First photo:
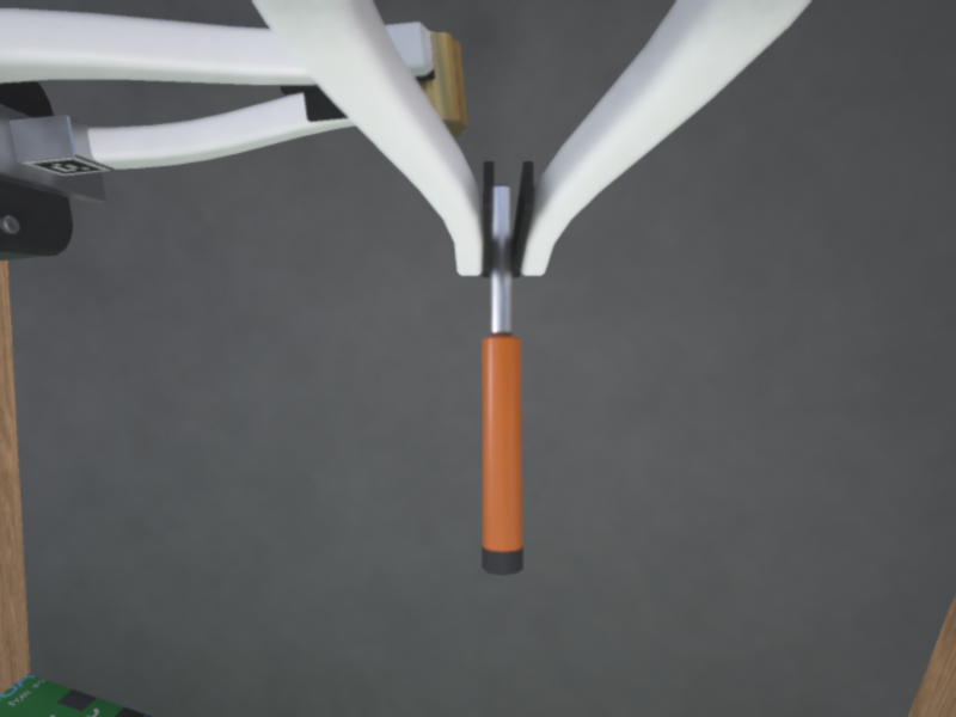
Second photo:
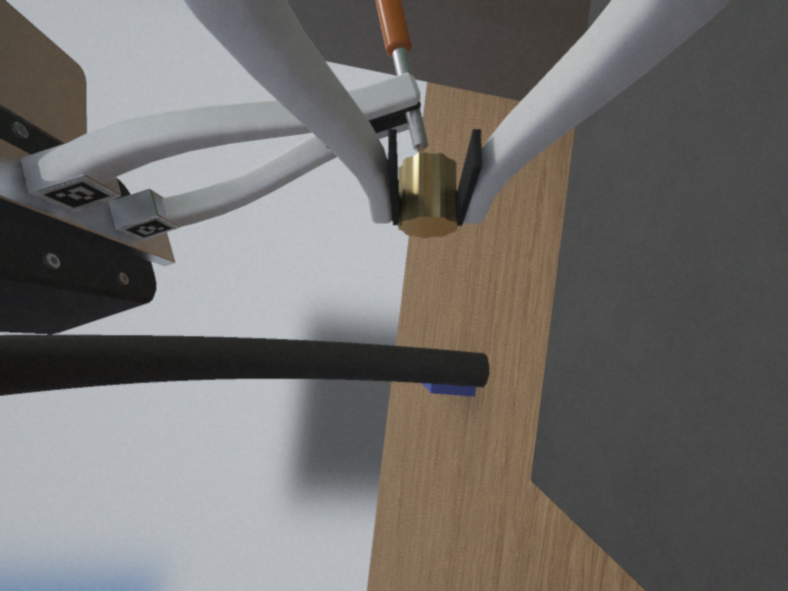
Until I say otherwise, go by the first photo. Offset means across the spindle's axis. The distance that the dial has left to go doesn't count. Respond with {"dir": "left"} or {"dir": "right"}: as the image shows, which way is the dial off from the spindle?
{"dir": "left"}

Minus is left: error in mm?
-17 mm

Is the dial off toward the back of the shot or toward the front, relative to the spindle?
Toward the front

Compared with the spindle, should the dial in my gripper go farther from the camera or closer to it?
It should go farther from the camera.

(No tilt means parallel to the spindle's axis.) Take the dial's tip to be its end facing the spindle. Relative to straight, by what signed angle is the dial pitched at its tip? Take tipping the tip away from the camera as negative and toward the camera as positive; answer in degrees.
-12.0°

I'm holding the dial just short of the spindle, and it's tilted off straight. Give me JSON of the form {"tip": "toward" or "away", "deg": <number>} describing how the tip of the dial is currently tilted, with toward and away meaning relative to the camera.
{"tip": "away", "deg": 12.0}

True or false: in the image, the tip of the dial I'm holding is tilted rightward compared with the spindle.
True
